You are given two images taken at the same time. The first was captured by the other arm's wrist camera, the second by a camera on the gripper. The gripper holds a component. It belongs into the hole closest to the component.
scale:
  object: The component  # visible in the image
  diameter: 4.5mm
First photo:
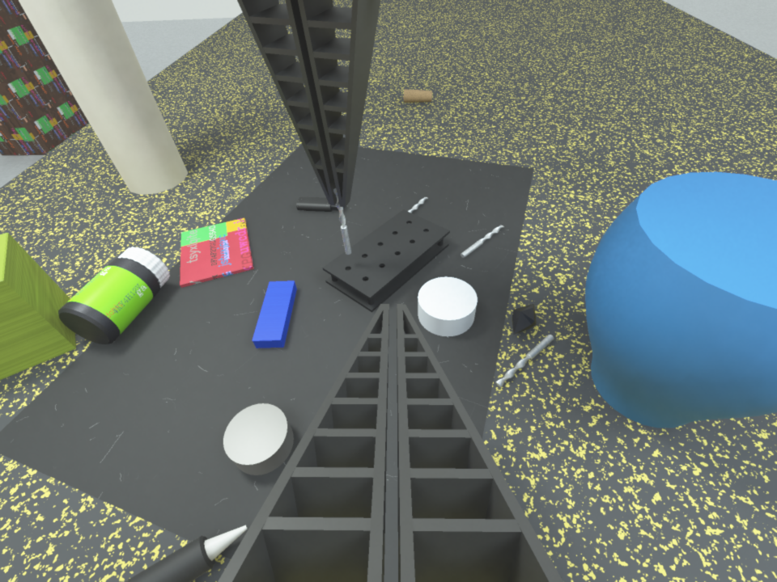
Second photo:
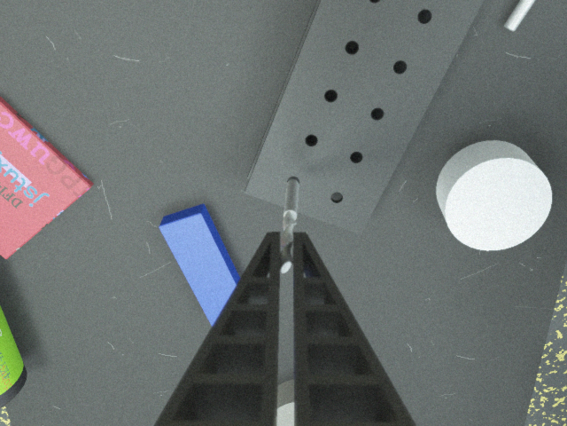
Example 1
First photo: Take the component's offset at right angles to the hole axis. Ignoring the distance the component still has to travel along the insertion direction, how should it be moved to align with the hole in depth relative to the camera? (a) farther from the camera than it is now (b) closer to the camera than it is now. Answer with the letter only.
b
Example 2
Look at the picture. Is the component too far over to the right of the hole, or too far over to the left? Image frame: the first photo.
right
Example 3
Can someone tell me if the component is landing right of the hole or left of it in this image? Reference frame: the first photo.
It's landing right of it.
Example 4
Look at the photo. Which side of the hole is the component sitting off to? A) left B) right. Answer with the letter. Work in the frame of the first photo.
B
